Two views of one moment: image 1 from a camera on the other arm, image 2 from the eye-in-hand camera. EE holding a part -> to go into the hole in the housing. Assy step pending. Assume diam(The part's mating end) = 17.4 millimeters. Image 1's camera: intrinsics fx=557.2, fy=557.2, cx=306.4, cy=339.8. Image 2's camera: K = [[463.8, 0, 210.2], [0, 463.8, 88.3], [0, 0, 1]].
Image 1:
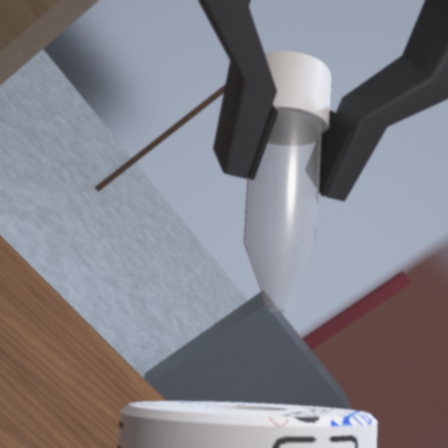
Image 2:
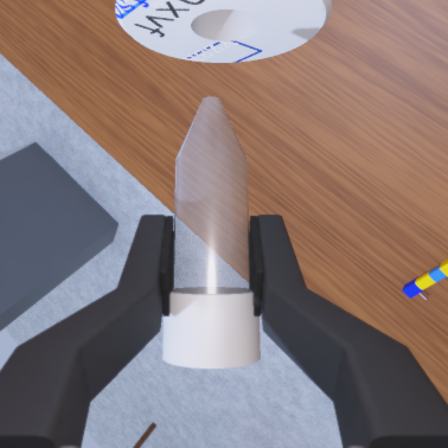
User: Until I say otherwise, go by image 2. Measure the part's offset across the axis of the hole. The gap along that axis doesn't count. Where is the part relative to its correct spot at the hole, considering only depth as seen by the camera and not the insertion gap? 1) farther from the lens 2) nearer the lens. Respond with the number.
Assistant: 2
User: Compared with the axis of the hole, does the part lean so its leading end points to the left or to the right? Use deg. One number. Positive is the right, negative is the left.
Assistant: 0
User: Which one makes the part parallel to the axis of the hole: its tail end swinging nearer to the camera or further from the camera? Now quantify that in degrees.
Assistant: 0°
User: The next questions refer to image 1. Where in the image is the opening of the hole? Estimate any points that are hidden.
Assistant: (246, 407)
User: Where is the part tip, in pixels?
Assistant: (276, 310)
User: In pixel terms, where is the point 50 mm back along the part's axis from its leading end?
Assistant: (286, 106)
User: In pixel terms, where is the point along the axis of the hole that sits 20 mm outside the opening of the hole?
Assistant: (251, 324)
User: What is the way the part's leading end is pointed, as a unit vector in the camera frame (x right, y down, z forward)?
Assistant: [-0.05, 1.00, -0.08]
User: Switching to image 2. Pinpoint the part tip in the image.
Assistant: (211, 99)
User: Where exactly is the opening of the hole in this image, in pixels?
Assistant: (225, 26)
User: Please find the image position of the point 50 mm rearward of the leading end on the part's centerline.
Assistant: (211, 317)
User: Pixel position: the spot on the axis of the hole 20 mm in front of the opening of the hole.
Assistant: (226, 93)
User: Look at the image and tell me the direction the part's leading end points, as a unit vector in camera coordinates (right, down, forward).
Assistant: [0.00, -0.94, 0.33]
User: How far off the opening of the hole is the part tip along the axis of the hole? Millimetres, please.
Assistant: 23.3 mm
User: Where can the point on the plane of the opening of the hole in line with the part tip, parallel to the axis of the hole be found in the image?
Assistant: (211, 17)
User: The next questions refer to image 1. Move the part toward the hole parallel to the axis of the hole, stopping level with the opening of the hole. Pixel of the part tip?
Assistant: (271, 409)
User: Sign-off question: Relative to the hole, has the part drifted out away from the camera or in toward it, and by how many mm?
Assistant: In toward the camera, 3.2 mm
